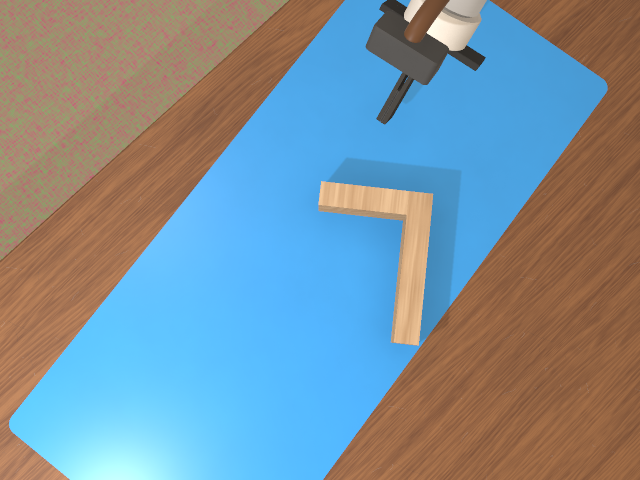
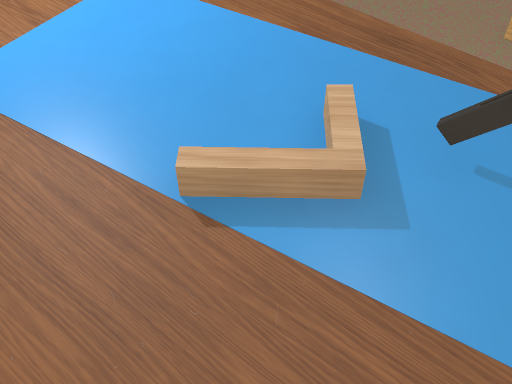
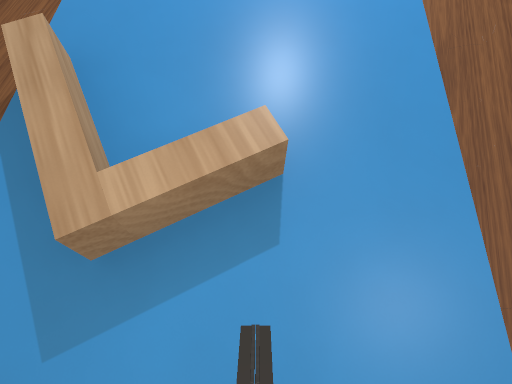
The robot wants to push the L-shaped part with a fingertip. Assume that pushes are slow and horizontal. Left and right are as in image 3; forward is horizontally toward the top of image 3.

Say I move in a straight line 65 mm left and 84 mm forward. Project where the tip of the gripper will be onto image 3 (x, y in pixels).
(113, 145)

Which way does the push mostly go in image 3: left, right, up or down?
up

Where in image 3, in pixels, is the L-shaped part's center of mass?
(112, 142)

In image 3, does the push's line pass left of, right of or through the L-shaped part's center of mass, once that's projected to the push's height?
Through it

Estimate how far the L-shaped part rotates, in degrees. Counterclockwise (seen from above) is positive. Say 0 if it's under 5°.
0

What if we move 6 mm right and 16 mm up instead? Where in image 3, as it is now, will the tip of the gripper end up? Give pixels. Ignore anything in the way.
(274, 346)

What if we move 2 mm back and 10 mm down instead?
(255, 355)

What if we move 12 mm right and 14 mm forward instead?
(286, 306)
